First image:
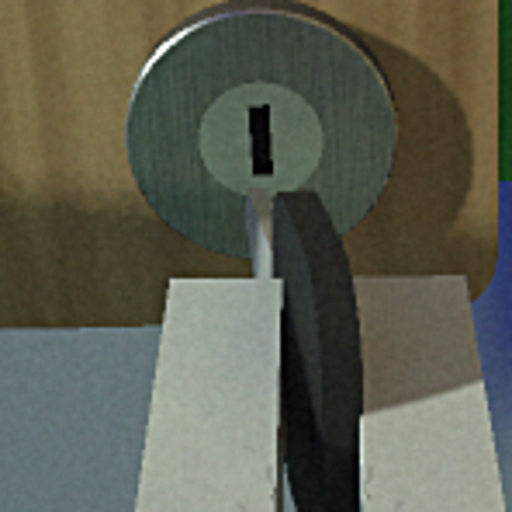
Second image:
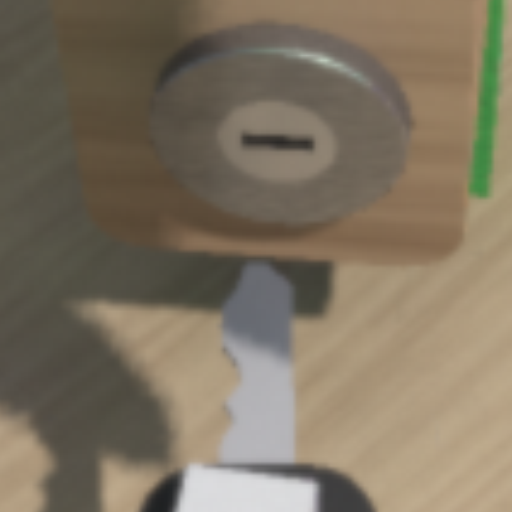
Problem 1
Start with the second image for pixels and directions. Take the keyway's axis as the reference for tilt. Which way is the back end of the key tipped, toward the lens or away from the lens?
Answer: Away from the lens
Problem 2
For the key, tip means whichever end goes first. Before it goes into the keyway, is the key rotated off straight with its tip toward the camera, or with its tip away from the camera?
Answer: It's rotated with its tip toward the camera.
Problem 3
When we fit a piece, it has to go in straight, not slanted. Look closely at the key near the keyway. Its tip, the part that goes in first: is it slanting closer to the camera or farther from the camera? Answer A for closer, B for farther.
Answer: A
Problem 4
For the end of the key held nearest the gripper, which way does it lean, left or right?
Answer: right
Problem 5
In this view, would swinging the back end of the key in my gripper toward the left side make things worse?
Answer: No
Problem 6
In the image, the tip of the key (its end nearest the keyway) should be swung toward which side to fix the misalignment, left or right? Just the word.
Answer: right
